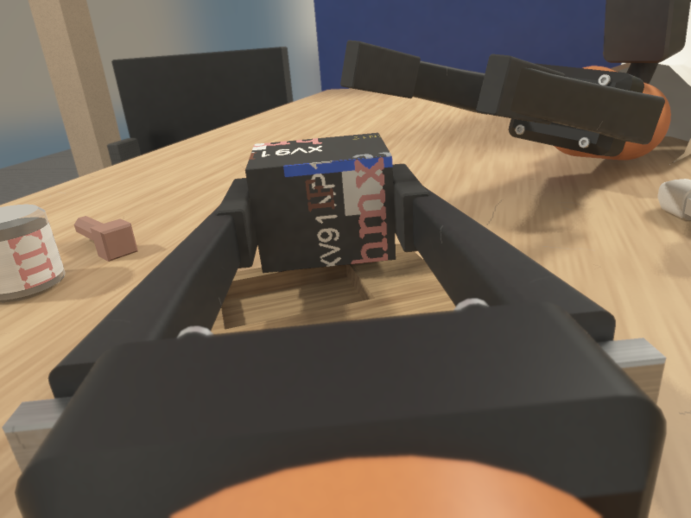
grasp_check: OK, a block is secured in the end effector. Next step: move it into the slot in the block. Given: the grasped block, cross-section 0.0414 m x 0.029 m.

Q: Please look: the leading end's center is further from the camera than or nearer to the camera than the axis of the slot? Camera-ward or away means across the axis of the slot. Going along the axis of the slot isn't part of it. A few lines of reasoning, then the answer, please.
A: Leading end at [327, 246], slot at [292, 290]
Gap along the axis ≈ 4.2 mm
Pushed straight in, it lands at [328, 258]
Its miss has a component of 27.9 px further from the camera
Scale that way ≈ 1.32 px/mm
Offset = 27.9 / 1.32 = 21.1 mm
Answer: further

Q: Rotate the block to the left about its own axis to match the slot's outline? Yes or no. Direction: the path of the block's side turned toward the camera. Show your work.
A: Across its leading end, its midline runs from [265, 253] to [389, 240]
Matched to the slot, that would run from [266, 258] to [385, 235]
So it's rolled about 13° to the left
Answer: no

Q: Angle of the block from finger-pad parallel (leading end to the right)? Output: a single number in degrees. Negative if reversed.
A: 0

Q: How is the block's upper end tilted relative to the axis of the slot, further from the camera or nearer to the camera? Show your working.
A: If it were straight, the block would be seen about 68° from end-on
It's seen about 65° from end-on
Its upper end leans 68 - 65 = 3° nearer to the camera, so its leading end points further from the camera
Answer: nearer

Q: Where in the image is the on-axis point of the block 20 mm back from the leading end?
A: [321, 190]
